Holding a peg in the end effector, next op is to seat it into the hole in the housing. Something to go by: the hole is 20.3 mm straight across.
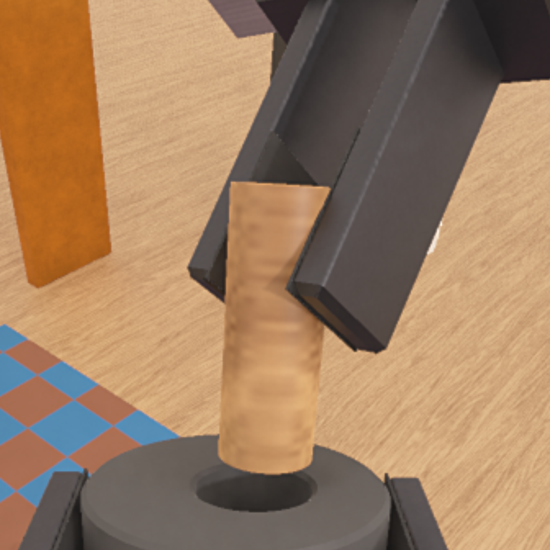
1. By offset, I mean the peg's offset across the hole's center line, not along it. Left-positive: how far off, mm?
-1.8 mm

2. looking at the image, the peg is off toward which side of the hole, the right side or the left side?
the right side

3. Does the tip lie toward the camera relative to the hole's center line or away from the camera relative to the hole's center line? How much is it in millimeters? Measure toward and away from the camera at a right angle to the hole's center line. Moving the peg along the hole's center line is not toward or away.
Away, 1.2 mm

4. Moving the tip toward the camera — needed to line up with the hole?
Yes

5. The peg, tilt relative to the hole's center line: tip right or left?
Left

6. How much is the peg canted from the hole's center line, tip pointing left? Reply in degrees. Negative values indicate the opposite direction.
2

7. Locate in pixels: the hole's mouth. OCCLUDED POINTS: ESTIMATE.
(253, 484)

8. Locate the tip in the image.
(265, 455)

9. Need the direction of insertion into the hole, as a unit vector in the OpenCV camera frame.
[-0.02, 0.94, 0.35]

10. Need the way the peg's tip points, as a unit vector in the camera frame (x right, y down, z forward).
[-0.05, 0.93, 0.37]

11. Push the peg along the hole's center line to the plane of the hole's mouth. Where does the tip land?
(264, 482)
